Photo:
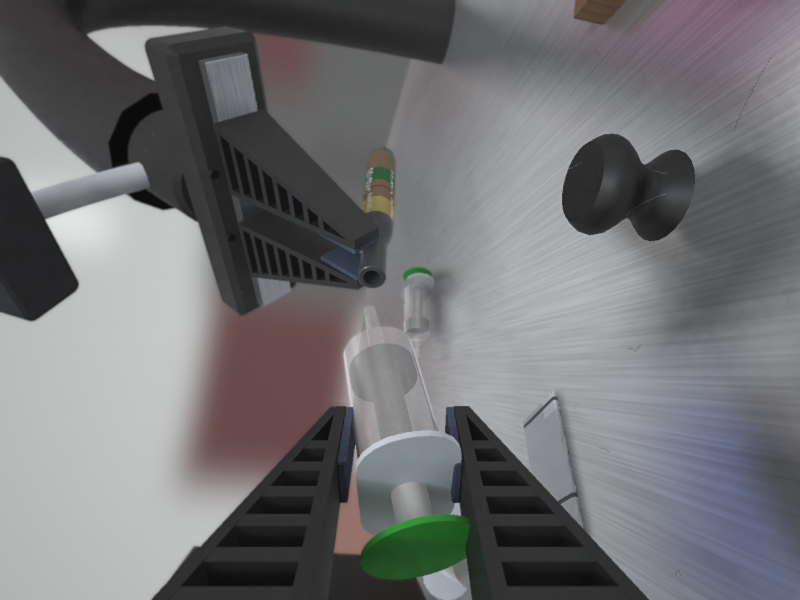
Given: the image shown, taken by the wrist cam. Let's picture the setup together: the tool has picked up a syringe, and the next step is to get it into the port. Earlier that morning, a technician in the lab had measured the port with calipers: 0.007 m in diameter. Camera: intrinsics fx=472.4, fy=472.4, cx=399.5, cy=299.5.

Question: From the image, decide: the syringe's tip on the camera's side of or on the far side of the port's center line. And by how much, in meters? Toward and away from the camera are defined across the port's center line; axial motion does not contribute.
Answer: far side, 0.0049 m
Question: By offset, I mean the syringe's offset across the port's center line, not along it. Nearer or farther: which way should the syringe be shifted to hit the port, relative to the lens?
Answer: Nearer
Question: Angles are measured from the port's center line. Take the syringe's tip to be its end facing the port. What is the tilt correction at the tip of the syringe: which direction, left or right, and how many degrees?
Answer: Right, 11°
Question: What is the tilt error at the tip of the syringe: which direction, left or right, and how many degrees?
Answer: Left, 11°
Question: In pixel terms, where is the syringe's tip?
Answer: [369, 309]
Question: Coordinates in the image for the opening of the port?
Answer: [371, 277]
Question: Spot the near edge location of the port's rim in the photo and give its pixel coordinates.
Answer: [372, 270]
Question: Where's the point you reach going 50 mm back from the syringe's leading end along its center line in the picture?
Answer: [392, 418]
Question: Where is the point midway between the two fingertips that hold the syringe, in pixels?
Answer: [399, 424]
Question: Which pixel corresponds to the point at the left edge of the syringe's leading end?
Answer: [363, 309]
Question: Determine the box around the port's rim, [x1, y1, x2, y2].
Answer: [363, 270, 380, 284]
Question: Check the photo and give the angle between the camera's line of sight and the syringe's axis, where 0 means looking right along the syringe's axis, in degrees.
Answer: 41°
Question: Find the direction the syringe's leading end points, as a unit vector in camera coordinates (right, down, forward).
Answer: [-0.19, -0.62, 0.76]
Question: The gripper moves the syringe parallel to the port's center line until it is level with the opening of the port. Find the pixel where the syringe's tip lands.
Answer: [371, 287]
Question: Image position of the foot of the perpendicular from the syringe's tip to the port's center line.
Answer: [370, 299]
